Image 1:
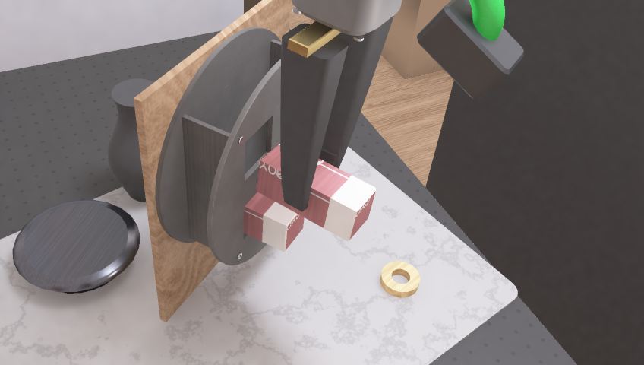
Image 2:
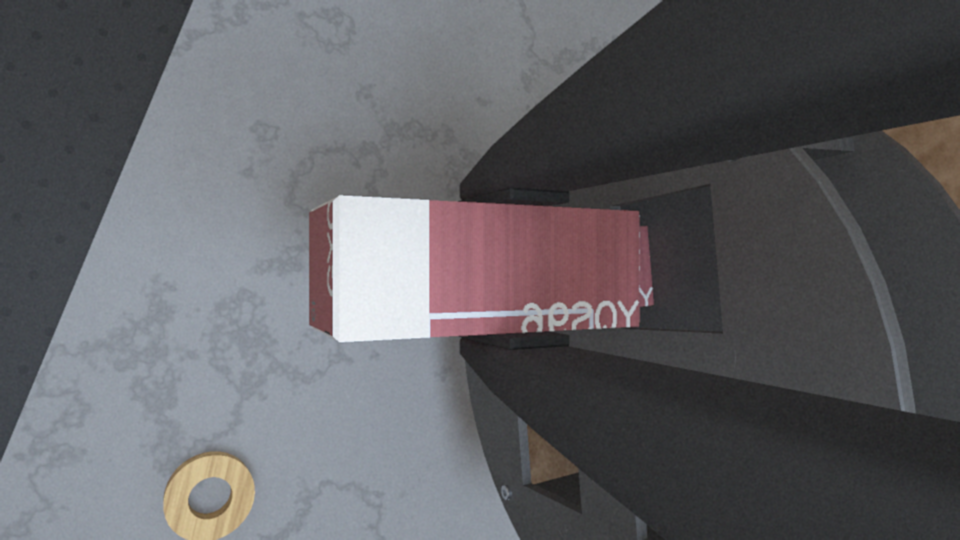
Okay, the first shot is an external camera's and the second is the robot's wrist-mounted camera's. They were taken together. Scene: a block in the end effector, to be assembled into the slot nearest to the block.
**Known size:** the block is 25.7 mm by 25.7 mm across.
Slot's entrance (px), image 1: (258,148)
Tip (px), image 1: (268,165)
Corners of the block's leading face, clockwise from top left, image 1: (259,160), (281,141), (277,169), (256,188)
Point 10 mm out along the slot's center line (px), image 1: (272,154)
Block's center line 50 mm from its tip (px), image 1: (336,201)
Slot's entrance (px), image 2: (660,263)
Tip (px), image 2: (606,268)
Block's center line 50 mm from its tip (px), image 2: (410,268)
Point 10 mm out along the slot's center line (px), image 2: (628,265)
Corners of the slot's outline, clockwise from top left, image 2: (610,206), (710,183), (723,333), (620,328)
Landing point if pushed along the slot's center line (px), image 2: (629,267)
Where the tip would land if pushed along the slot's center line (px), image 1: (258,160)
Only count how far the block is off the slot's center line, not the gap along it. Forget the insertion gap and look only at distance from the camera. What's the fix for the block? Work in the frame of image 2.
Move it toward the camera.
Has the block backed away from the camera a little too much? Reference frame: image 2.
Yes
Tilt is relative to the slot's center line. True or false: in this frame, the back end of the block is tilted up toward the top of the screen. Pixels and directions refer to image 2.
True
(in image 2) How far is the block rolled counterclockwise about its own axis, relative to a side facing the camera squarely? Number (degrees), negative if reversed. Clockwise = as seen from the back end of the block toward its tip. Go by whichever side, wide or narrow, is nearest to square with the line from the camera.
0
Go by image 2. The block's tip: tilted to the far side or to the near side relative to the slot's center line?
Near side
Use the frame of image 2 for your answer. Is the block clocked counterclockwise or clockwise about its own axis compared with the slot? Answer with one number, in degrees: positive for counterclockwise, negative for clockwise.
-3
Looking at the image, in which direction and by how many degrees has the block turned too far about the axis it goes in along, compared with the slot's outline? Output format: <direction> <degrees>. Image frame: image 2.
clockwise 3
